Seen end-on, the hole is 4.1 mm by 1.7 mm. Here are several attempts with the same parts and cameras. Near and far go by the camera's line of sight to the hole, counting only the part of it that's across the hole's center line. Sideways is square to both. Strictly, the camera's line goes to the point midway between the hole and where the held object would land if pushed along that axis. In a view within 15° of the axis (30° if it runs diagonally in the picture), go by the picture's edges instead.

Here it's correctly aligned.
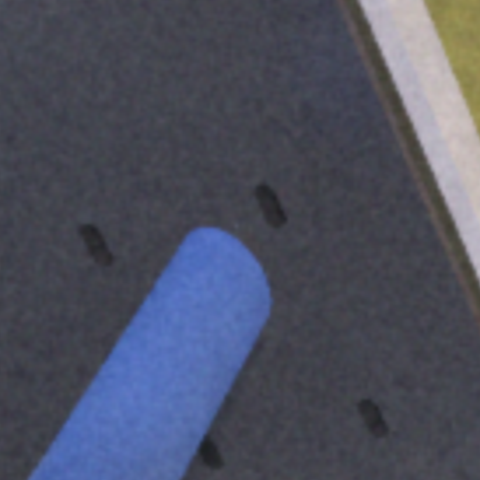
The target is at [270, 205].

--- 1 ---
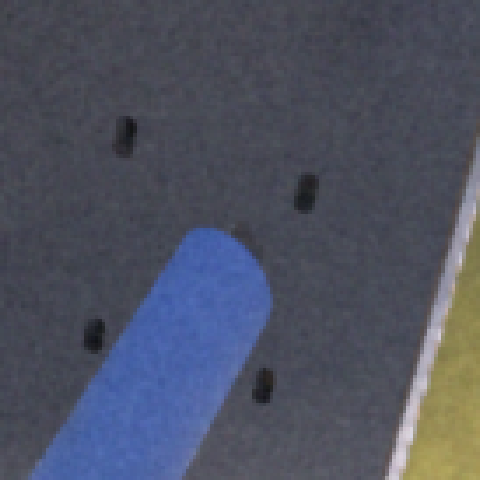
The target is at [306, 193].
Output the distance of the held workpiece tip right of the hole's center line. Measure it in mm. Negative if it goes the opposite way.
-2.0

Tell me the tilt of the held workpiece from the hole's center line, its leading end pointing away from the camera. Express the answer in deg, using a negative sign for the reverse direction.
0
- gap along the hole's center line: 14.2 mm

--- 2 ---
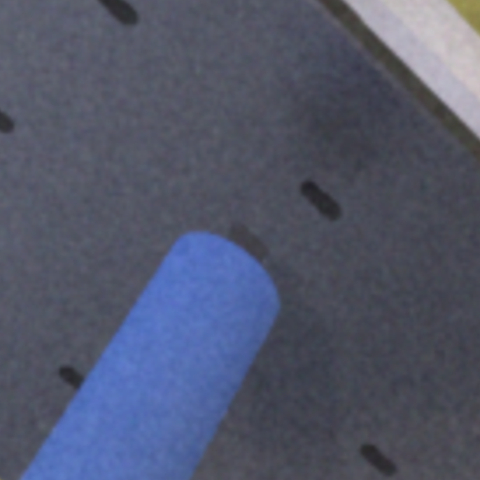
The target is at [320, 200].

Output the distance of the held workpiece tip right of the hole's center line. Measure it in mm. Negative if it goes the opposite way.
-3.2

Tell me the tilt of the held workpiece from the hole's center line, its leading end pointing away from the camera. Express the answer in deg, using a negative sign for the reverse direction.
2
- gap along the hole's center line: 6.2 mm

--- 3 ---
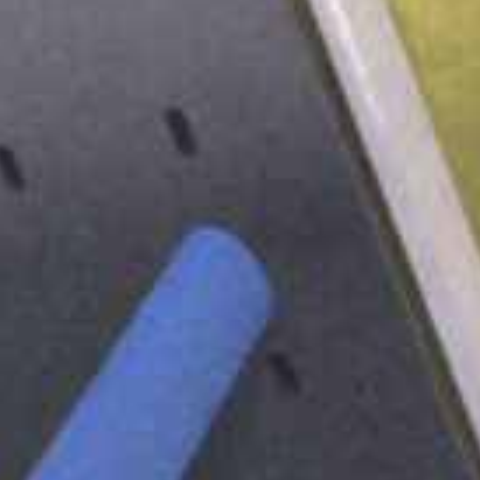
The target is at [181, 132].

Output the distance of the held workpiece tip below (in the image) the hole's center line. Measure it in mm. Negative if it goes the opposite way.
9.3

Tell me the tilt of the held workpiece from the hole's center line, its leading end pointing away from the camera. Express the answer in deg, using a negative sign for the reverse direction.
1
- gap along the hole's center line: 1.5 mm

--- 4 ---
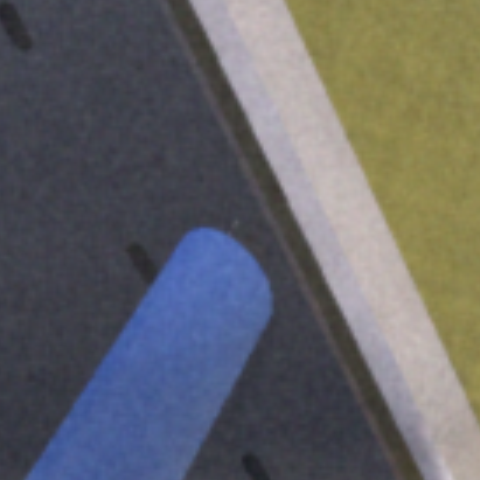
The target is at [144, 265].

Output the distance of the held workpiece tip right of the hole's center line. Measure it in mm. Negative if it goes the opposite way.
5.2

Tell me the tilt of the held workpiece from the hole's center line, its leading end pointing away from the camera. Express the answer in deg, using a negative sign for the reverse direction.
5
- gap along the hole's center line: 0.2 mm
